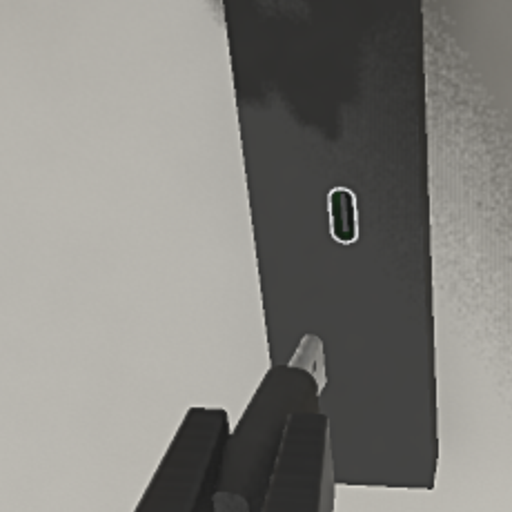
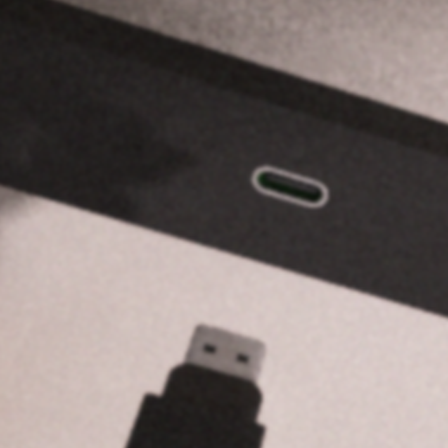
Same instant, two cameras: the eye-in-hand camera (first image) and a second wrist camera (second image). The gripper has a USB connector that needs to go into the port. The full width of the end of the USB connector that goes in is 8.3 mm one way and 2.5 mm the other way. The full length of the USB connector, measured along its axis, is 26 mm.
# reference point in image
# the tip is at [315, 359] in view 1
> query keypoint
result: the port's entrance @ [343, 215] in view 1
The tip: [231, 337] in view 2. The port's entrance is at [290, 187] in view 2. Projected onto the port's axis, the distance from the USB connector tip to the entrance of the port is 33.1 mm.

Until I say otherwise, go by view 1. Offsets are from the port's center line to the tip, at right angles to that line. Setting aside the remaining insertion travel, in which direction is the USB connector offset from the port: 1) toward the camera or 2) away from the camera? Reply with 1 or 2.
1
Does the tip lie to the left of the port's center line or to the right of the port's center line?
right
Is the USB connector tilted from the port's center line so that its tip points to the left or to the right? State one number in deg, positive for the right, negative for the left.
9
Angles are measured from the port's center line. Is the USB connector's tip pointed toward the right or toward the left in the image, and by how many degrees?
Toward the right, 9°
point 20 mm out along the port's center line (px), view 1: [317, 302]
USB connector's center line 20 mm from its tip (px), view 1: [253, 474]
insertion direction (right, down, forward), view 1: [0.07, -0.58, 0.81]
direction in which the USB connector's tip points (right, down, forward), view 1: [0.22, -0.56, 0.80]
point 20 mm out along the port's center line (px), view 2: [262, 283]
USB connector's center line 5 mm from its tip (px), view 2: [220, 372]
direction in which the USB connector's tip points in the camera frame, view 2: [0.12, -0.69, 0.71]
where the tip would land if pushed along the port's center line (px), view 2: [282, 169]
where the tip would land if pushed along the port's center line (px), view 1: [358, 206]
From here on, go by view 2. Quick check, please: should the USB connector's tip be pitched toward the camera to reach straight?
No
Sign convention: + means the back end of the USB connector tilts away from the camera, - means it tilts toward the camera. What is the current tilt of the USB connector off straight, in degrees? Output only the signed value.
+9
